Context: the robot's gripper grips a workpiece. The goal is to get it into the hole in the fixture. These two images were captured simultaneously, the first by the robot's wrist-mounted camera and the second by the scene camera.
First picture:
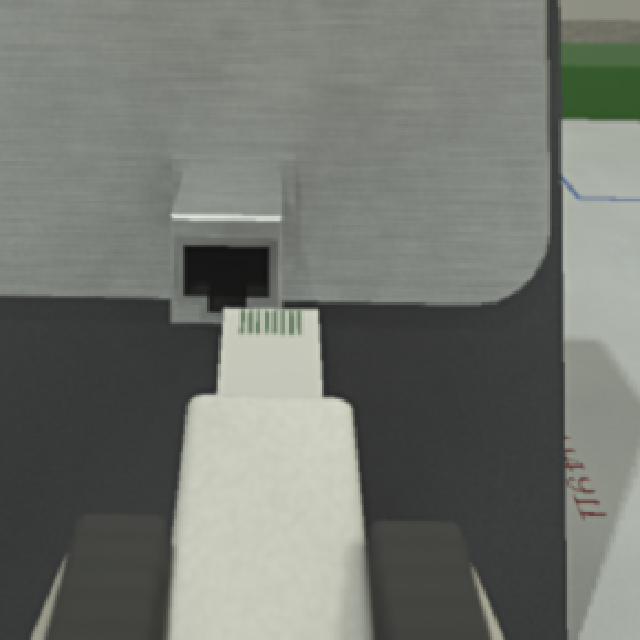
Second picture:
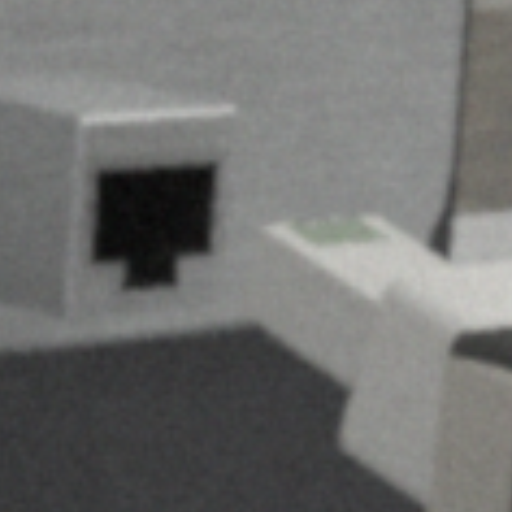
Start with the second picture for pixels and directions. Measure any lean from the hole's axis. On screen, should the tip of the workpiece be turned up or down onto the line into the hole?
down

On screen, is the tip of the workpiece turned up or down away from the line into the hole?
up

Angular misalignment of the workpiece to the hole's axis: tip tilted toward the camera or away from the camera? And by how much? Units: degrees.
4 degrees toward

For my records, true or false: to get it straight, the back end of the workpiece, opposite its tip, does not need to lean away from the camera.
True

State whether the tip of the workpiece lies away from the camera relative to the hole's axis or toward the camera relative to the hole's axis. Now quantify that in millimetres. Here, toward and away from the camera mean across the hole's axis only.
6.5 mm away

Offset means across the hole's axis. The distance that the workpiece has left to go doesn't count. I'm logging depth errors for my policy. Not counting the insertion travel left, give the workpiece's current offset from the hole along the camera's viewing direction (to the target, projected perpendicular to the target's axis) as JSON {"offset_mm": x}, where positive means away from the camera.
{"offset_mm": 6.5}

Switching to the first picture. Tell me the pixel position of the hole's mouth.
[226, 271]

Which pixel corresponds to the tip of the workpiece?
[271, 329]

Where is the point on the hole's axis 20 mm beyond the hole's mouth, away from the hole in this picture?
[216, 361]

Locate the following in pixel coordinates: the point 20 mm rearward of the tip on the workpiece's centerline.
[269, 493]

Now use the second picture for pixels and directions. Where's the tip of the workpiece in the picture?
[306, 260]

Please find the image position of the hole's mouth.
[154, 213]

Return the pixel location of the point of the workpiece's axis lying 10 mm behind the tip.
[396, 320]

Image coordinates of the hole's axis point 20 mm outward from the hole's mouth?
[346, 261]

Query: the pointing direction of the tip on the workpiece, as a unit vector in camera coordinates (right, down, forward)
[-0.72, -0.44, 0.54]

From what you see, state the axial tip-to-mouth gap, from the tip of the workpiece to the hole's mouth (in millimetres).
9.8

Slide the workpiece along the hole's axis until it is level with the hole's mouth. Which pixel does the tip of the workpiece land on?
[213, 237]

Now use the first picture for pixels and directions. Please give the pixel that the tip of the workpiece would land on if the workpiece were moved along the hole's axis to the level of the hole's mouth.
[271, 288]

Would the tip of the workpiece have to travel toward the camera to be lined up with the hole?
Yes

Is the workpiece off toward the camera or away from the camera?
away from the camera
